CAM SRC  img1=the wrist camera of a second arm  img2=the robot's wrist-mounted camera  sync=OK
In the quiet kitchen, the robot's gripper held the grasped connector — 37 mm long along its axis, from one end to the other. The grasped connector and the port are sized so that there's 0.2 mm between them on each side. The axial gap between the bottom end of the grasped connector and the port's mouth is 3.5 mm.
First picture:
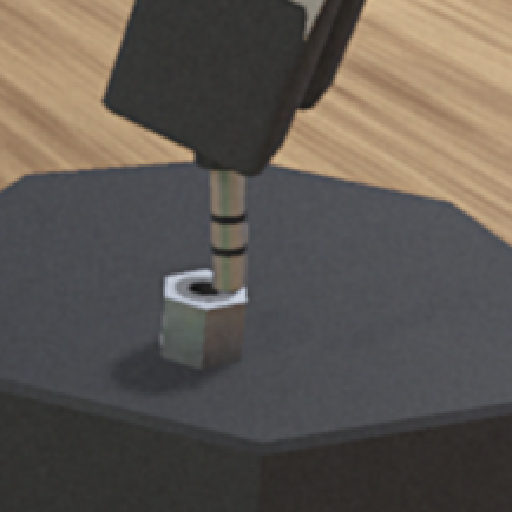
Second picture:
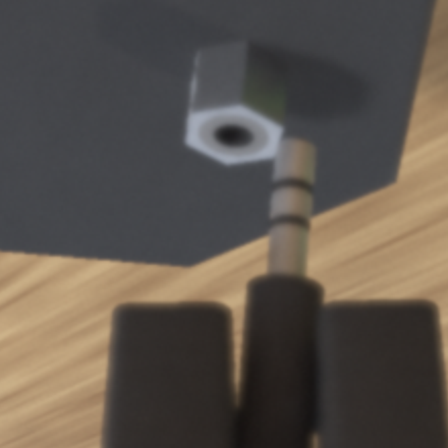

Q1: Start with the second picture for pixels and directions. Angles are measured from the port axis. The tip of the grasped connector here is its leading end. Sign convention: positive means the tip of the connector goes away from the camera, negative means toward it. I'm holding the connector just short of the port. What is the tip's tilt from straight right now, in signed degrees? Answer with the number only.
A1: -5
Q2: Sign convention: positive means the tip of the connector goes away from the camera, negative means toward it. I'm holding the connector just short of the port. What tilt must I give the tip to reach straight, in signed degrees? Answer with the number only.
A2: 5
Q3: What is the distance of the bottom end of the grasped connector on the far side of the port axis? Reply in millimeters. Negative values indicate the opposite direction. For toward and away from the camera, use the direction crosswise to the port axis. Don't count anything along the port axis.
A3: -5
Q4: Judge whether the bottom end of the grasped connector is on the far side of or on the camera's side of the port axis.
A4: camera's side
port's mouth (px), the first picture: (205, 289)
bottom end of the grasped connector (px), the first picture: (229, 289)
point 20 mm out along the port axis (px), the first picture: (219, 113)
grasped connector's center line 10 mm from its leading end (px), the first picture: (228, 198)
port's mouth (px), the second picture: (233, 135)
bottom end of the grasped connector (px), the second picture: (296, 144)
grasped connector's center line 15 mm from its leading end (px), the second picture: (284, 299)
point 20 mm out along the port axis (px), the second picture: (214, 327)
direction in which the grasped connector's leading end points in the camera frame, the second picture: [0.07, -0.96, 0.26]
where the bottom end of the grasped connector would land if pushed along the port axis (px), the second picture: (298, 111)
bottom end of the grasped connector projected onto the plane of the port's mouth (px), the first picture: (227, 319)
